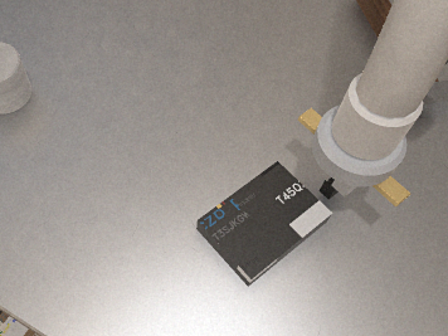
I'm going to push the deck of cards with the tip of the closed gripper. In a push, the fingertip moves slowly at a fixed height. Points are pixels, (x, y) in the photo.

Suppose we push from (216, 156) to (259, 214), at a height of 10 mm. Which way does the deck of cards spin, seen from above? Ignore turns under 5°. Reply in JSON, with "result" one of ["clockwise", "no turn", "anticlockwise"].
{"result": "no turn"}
